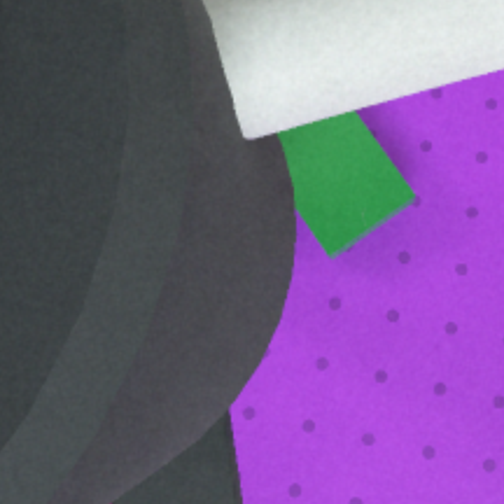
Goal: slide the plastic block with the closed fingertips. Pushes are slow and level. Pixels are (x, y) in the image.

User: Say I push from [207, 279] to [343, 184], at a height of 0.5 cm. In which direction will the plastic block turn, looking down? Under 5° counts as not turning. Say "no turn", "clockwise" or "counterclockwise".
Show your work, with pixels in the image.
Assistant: In the image, it goes mostly right.
The center of mass is at [329, 166].
The push's line passes below the center of mass.
Pushing right, below the center of mass, turns it counterclockwise.
Answer: counterclockwise
